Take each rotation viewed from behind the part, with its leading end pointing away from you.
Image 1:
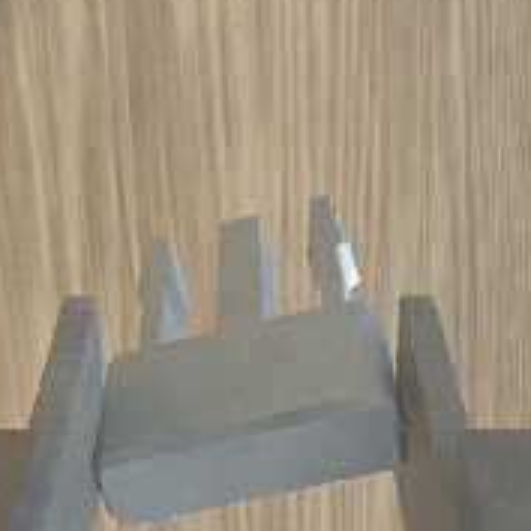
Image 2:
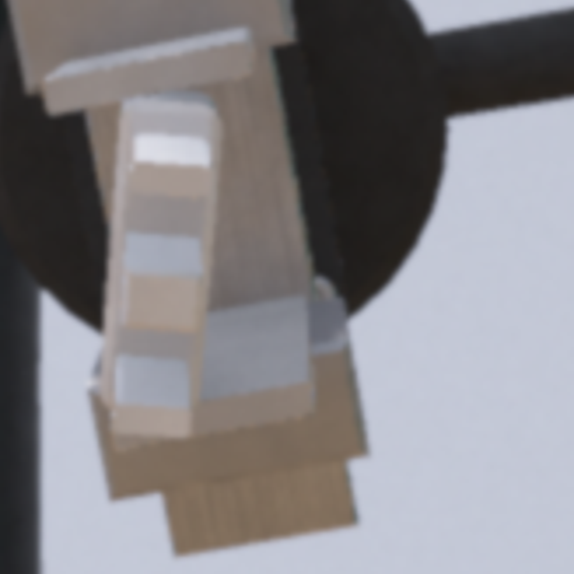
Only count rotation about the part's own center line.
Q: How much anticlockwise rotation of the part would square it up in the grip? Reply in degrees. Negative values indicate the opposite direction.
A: -15
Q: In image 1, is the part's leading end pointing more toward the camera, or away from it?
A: away
